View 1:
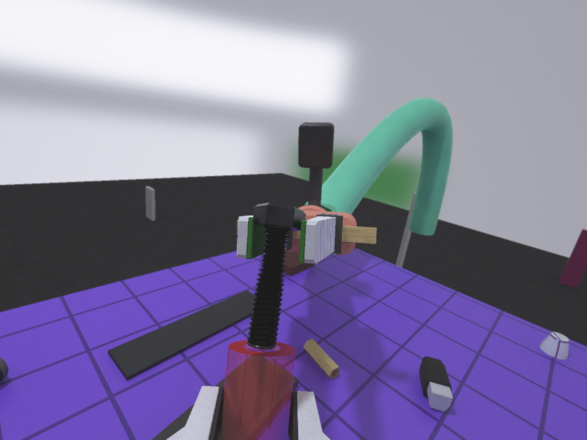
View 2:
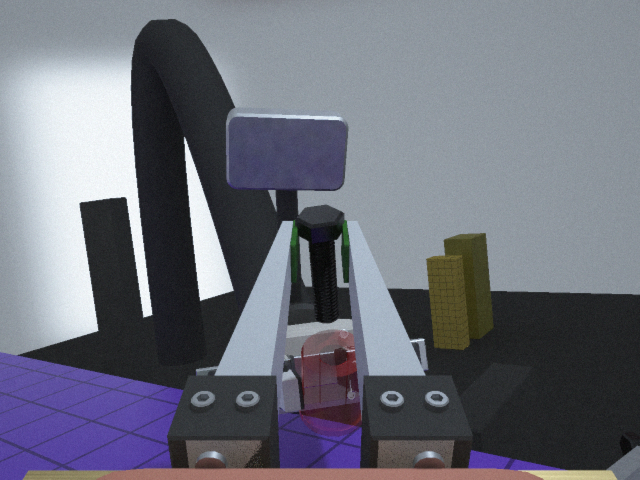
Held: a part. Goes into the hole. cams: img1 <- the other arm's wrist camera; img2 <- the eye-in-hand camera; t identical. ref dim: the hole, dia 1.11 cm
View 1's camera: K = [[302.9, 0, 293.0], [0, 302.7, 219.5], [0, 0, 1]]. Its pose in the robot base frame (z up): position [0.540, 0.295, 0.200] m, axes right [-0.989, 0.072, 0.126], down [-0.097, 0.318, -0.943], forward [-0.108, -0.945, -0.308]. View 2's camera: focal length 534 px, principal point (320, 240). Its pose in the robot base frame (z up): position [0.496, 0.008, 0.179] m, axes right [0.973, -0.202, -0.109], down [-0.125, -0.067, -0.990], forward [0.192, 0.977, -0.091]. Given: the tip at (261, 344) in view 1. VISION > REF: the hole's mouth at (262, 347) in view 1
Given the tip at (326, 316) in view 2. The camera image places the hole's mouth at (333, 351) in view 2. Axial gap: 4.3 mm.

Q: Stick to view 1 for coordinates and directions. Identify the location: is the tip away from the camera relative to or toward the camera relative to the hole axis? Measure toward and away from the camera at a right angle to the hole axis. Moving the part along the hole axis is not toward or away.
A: toward

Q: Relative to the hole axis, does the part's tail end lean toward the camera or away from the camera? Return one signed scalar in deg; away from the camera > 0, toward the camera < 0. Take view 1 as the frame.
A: -3.5

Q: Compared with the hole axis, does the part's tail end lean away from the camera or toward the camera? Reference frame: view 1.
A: toward

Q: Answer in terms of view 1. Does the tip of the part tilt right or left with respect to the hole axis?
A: left

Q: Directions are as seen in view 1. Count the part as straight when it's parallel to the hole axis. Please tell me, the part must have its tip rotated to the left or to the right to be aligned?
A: To the right.

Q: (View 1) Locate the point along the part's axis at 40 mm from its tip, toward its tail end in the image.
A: (278, 224)

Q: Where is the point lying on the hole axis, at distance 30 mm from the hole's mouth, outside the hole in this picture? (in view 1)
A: (269, 266)

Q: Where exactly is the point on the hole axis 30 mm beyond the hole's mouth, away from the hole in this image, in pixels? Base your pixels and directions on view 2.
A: (335, 289)

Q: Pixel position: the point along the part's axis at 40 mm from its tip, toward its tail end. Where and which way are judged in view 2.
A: (320, 228)

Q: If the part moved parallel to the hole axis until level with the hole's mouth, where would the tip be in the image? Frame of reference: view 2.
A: (326, 324)

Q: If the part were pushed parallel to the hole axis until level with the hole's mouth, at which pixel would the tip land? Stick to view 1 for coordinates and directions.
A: (260, 358)
